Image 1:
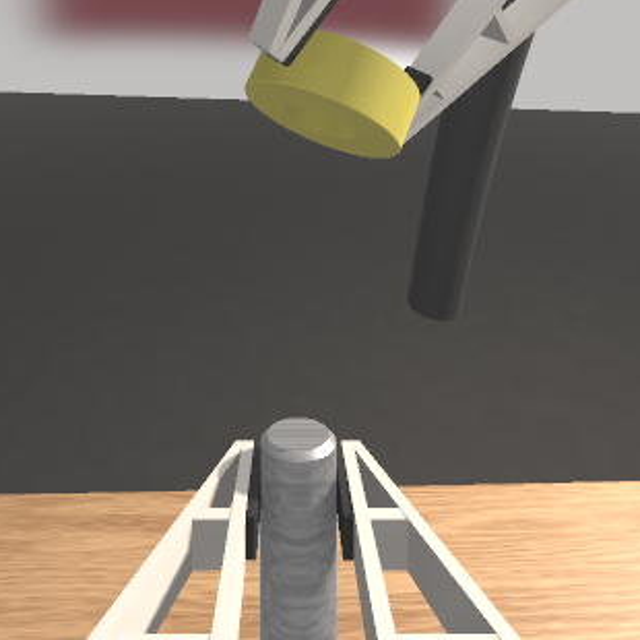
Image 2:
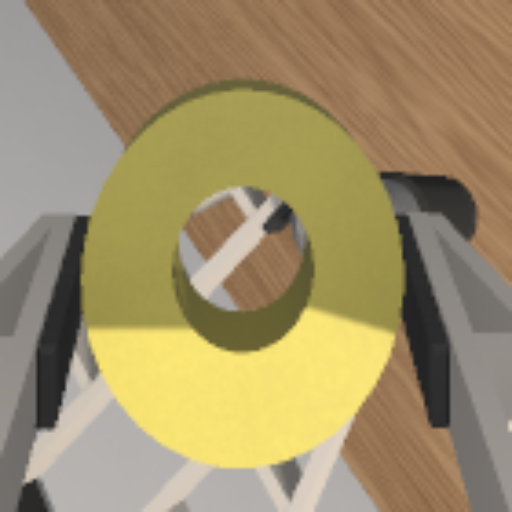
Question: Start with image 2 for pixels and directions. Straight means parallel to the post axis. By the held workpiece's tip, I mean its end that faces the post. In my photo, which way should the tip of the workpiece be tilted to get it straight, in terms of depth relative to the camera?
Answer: Toward the camera
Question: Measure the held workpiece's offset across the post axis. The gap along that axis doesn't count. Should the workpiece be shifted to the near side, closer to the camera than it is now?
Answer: No
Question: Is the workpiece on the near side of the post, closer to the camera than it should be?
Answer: Yes
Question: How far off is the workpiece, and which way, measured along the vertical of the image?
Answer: 0.9 mm toward the bottom
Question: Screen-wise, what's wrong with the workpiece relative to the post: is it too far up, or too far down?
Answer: It's too far down on the screen.
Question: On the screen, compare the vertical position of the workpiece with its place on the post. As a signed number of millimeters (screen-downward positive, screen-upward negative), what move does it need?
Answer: -0.9 mm
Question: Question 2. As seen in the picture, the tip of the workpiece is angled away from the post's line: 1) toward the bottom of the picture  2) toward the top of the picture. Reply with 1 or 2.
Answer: 2
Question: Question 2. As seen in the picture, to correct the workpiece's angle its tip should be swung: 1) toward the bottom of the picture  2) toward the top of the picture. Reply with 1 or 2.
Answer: 1
